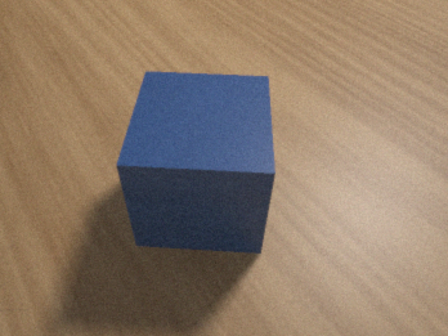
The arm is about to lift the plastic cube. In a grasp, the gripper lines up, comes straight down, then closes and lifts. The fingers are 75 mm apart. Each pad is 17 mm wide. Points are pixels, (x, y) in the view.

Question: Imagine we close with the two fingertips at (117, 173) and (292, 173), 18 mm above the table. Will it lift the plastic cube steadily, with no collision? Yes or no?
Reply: Yes
